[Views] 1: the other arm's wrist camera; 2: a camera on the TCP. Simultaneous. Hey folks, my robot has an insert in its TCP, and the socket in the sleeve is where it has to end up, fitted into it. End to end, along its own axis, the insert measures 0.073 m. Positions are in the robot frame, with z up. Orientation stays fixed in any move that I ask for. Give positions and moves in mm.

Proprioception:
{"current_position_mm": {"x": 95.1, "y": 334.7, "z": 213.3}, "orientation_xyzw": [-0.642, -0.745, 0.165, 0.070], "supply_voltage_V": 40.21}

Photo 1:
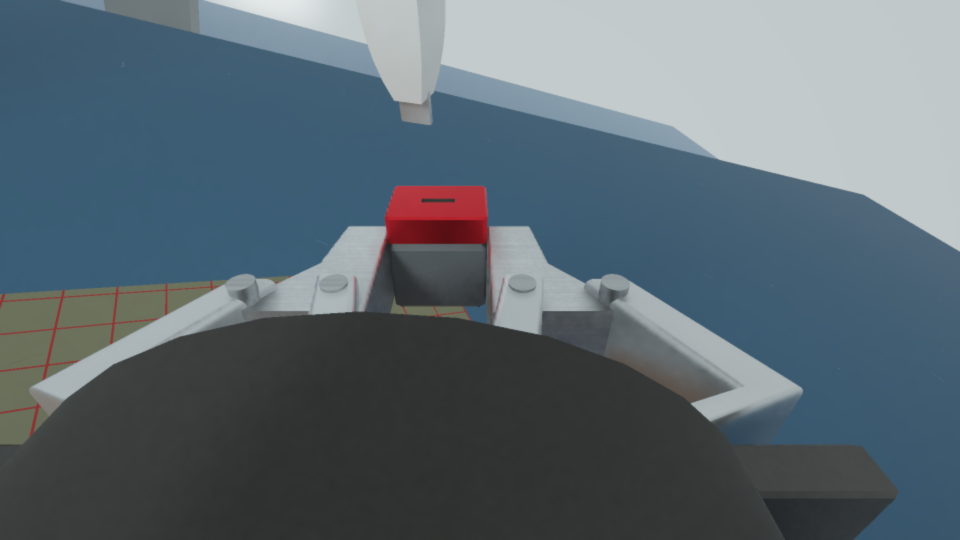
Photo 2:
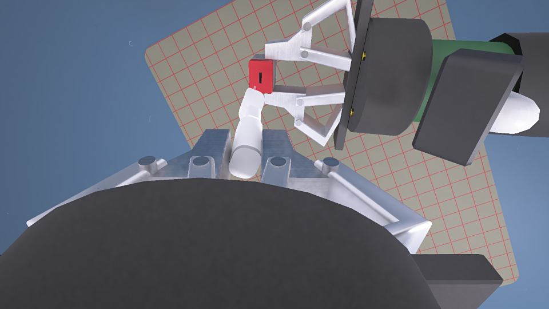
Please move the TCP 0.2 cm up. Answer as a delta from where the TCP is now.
{"x": 0.0, "y": 0.0, "z": 2.0}
